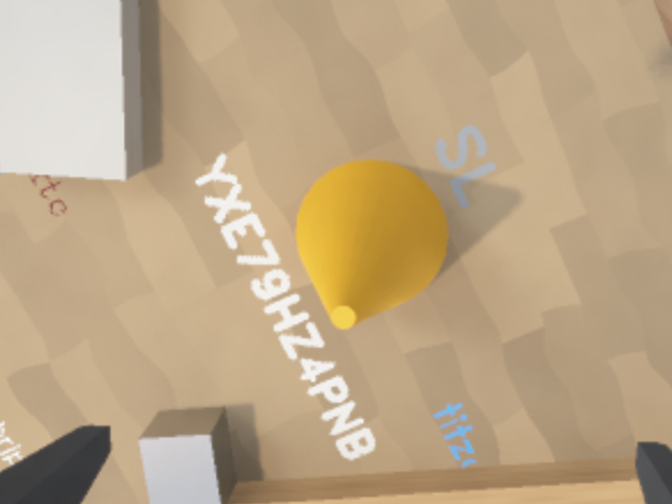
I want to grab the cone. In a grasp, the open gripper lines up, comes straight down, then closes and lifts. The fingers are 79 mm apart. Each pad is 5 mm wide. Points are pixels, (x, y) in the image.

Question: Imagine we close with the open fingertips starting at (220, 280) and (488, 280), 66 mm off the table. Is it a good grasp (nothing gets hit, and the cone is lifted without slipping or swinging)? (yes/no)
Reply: yes
